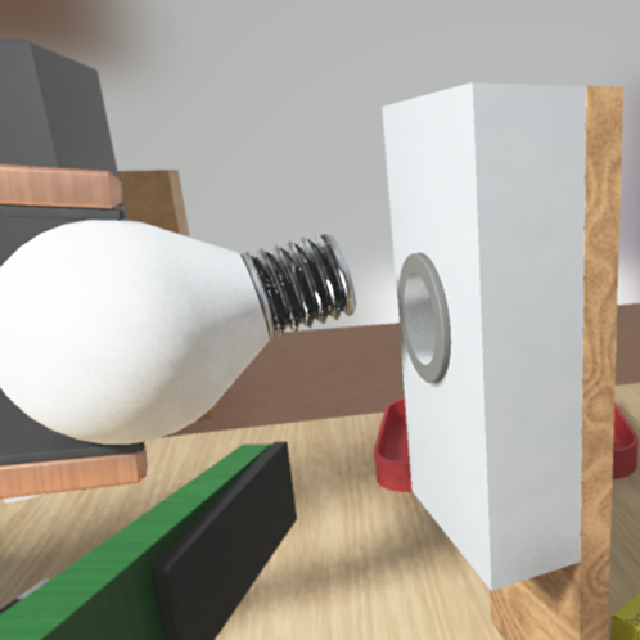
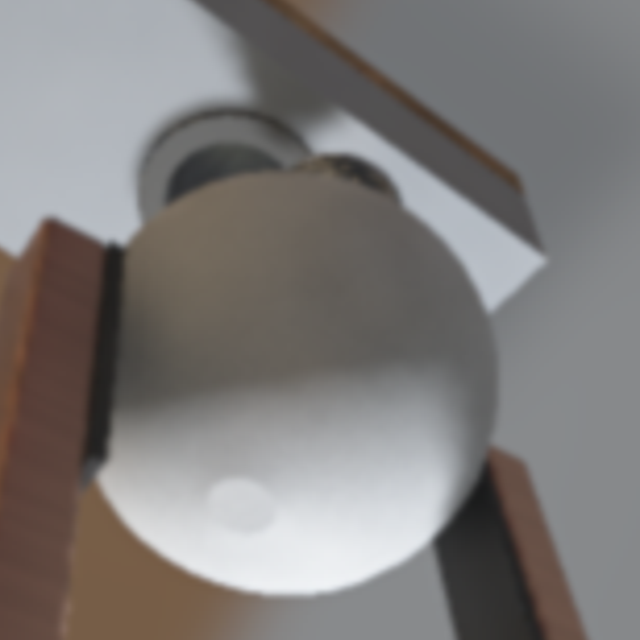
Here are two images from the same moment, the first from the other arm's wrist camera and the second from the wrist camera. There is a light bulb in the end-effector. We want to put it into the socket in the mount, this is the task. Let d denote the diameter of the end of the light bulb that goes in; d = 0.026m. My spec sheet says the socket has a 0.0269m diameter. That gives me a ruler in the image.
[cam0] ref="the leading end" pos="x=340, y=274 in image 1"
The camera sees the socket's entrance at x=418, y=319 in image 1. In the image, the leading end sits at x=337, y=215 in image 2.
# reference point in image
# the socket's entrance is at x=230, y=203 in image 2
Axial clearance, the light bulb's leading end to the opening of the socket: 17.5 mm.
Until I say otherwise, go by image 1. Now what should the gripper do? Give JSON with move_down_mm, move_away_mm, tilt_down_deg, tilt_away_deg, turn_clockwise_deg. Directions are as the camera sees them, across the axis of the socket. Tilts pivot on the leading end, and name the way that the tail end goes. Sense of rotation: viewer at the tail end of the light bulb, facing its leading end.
{"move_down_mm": 15.7, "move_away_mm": -15.2, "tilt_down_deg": -10, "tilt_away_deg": 0, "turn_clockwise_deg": 0}
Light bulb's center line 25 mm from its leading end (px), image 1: x=256, y=296
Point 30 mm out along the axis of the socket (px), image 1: x=315, y=332
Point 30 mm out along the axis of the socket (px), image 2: x=221, y=278
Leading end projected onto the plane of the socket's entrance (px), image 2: x=335, y=173
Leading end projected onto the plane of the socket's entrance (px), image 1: x=397, y=268
